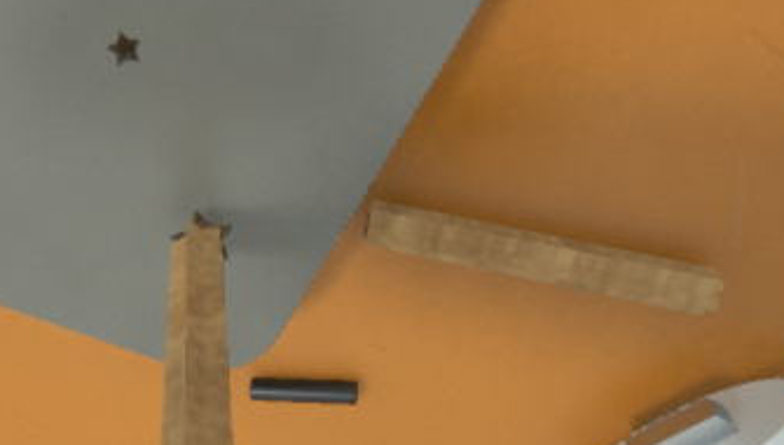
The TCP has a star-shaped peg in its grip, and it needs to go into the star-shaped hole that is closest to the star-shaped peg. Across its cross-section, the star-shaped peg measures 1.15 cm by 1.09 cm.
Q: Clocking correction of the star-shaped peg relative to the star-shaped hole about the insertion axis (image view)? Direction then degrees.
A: CW 11 deg
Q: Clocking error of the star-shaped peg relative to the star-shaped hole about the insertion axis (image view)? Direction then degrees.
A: CCW 11 deg
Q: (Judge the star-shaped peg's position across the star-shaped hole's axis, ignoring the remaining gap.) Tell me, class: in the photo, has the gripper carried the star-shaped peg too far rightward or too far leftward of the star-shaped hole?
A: It has carried it too far leftward.
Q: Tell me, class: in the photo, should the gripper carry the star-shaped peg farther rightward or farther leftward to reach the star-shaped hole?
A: It should carry it farther rightward.
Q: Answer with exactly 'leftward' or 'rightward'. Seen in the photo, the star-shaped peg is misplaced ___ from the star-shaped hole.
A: leftward
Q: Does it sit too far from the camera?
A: No.
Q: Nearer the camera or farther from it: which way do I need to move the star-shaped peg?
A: Farther from it.
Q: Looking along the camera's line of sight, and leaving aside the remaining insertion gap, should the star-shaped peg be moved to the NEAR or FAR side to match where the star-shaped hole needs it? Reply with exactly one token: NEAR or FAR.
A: FAR
